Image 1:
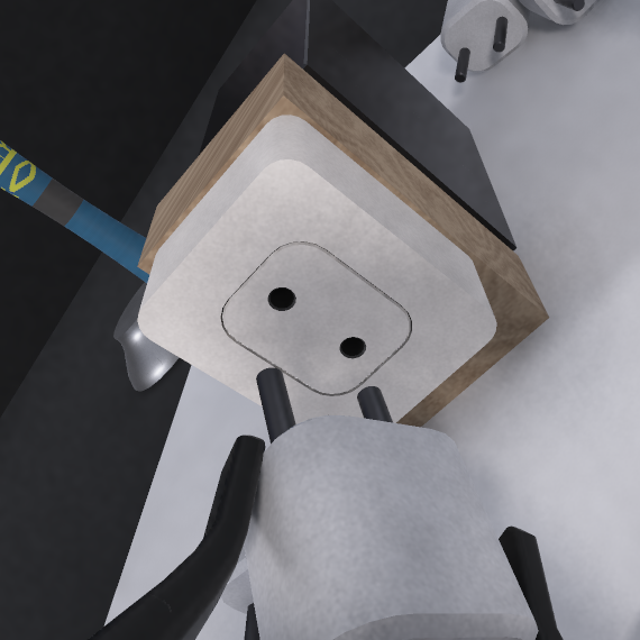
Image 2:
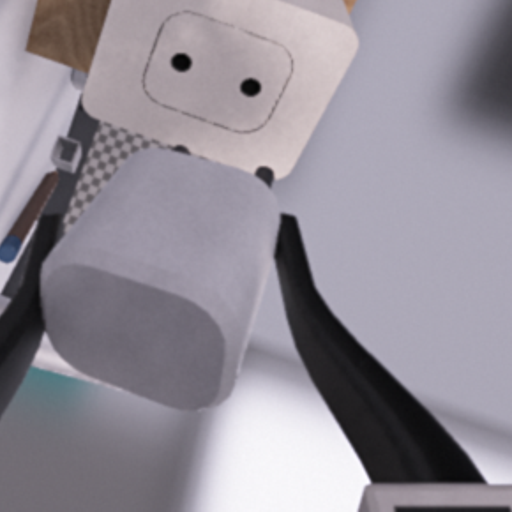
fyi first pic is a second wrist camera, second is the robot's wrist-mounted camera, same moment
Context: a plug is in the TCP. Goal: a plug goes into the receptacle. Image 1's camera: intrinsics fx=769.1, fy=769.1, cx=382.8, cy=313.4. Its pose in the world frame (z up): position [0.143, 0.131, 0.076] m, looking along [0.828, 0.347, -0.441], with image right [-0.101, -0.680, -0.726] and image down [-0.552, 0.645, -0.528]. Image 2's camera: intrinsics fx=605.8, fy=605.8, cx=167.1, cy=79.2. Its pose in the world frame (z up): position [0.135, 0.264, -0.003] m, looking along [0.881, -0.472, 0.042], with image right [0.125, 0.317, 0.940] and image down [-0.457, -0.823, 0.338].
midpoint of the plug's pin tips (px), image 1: (320,384)
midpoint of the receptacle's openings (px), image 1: (318,324)
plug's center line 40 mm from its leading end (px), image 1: (387,601)
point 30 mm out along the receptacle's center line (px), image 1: (323,422)
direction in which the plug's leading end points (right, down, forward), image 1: [-0.28, -0.64, 0.71]
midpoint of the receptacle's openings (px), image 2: (216,75)
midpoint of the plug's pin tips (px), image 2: (222,162)
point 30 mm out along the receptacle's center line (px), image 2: (208,138)
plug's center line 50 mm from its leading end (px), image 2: (133,331)
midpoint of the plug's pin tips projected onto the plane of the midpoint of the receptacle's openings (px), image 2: (227,98)
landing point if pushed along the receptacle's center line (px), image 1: (315,293)
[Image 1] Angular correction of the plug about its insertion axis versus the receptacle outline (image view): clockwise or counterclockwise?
clockwise
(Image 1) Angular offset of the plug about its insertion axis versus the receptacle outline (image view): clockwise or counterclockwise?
counterclockwise
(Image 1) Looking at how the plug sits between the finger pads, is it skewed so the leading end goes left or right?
left
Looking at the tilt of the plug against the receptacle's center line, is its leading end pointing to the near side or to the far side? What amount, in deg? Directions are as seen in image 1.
near side, 8 degrees
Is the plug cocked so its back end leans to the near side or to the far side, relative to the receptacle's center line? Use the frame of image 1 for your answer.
far side
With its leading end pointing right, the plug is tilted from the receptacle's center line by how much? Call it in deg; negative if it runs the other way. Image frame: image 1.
-10
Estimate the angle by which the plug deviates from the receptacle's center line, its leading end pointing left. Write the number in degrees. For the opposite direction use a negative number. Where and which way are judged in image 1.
+10
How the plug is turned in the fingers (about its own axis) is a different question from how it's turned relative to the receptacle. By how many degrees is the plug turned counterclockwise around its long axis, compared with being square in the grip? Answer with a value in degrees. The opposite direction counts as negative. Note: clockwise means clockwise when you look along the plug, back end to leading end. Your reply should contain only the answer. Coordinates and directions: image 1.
-4
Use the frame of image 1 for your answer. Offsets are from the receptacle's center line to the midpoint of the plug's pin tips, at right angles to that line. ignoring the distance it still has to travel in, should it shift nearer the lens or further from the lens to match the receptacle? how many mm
further from the lens, 7 mm
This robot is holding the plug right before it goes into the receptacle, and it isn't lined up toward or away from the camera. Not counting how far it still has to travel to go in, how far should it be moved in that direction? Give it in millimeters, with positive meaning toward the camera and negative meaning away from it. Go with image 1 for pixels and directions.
-7 mm
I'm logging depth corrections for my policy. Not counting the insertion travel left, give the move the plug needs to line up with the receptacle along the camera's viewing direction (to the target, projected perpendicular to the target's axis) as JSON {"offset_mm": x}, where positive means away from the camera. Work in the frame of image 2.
{"offset_mm": -7}
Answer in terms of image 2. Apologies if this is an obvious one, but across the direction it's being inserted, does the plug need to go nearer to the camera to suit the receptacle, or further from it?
nearer
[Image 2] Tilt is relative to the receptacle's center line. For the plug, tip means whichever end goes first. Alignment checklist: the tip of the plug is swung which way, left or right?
right
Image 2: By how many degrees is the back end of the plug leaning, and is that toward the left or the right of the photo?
13°, toward the left.
